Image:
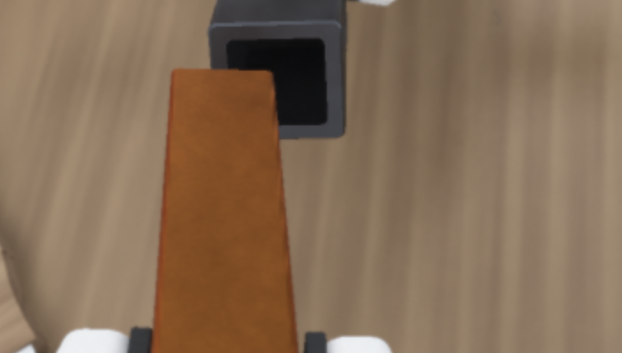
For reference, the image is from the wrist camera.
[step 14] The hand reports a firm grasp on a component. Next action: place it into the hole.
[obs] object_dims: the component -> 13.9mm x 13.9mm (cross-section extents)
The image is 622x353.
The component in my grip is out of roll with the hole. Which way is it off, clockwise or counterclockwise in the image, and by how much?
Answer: Clockwise, by 7°.

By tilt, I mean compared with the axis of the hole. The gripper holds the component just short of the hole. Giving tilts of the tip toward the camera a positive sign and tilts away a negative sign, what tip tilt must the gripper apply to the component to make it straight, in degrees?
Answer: -3°

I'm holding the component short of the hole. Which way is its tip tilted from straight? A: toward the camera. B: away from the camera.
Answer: A

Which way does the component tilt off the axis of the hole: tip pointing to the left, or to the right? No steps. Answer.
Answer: Left

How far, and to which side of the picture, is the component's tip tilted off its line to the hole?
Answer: 7° to the left
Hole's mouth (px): [277, 82]
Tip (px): [220, 111]
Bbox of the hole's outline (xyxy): [225, 37, 328, 126]
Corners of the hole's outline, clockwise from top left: [225, 40], [324, 37], [328, 124], [232, 126]
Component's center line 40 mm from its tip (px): [221, 326]
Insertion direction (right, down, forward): [0.03, -0.35, 0.94]
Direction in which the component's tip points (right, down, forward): [-0.08, -0.42, 0.90]
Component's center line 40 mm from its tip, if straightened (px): [175, 304]
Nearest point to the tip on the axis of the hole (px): [273, 115]
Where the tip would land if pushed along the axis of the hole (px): [227, 79]
